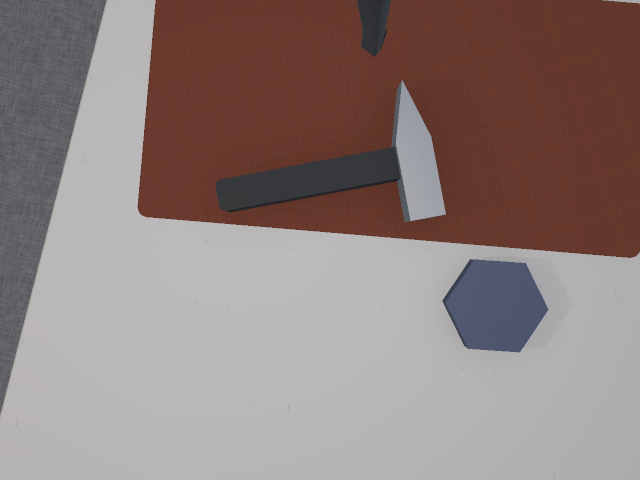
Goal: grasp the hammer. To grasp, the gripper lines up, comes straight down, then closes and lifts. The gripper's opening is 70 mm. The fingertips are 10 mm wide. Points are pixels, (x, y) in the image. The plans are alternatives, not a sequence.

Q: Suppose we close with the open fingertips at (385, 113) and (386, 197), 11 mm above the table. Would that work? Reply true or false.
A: true

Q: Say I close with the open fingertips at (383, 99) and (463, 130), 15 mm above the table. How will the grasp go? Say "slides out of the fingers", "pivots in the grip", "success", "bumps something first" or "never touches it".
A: pivots in the grip

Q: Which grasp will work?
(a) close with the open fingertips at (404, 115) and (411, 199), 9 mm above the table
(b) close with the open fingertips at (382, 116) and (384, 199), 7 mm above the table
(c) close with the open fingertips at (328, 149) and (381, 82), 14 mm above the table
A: (b)

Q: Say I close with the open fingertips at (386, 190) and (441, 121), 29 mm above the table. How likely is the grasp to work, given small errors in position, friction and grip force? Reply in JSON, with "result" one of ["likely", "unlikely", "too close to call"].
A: {"result": "too close to call"}

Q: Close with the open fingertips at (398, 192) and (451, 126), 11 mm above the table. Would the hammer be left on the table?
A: Yes
